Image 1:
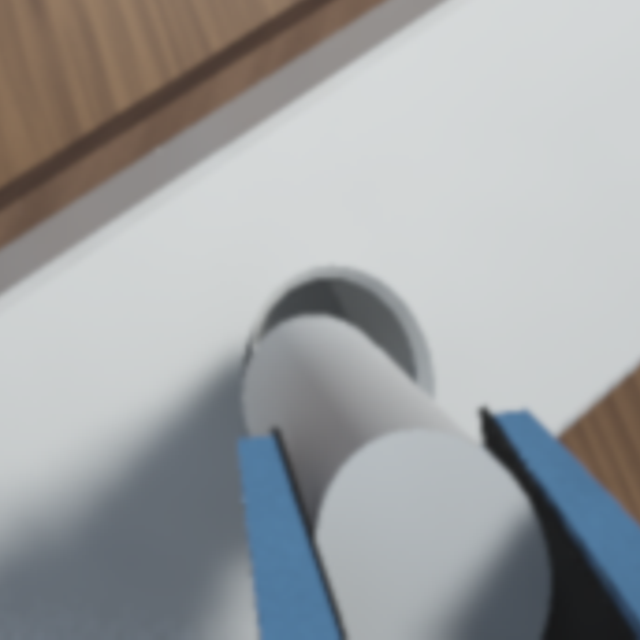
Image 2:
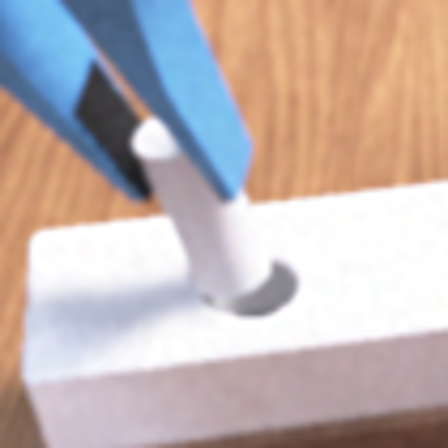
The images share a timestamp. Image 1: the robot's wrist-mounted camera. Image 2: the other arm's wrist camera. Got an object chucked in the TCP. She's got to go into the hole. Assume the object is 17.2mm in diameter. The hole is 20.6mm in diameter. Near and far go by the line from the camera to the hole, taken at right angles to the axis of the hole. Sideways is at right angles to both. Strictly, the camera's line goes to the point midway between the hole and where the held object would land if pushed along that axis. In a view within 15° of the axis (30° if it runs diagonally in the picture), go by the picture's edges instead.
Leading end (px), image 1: [320, 401]
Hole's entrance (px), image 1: [340, 377]
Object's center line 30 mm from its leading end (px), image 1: [396, 510]
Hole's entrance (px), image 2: [253, 283]
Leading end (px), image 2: [232, 272]
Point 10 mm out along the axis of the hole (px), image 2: [249, 251]
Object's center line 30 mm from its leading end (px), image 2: [189, 168]
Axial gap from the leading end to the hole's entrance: 3.5 mm
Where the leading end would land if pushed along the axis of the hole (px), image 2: [234, 284]
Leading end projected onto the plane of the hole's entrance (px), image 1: [307, 393]

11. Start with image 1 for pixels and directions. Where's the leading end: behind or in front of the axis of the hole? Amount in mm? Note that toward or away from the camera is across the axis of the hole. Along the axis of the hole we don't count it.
In front, 2.8 mm

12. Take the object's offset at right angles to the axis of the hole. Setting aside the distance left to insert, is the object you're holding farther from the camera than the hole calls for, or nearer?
Nearer

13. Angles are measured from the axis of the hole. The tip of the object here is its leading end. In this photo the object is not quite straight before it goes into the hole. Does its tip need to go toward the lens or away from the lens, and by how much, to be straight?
Toward the lens, 9°

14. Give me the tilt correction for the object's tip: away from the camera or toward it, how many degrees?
Toward the camera, 9°

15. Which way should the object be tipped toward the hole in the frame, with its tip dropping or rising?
dropping

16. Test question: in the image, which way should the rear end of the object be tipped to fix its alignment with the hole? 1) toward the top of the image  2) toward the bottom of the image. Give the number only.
1

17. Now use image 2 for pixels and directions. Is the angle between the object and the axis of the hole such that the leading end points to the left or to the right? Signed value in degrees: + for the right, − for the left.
11
